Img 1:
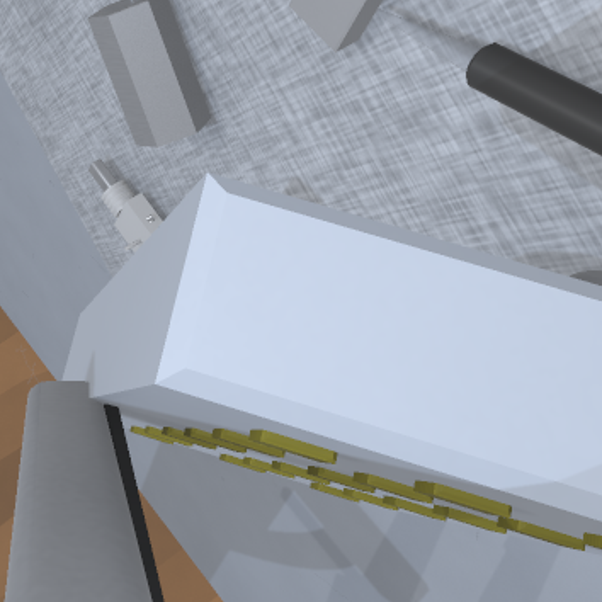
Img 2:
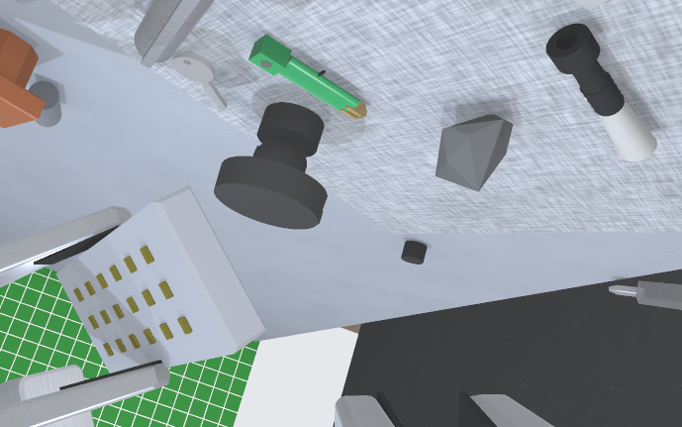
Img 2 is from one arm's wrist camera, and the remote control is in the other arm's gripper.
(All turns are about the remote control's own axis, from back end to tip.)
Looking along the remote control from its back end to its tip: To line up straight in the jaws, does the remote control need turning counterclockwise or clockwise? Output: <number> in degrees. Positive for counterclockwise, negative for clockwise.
17
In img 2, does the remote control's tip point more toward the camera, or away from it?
Toward
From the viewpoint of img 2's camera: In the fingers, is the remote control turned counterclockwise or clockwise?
Counterclockwise
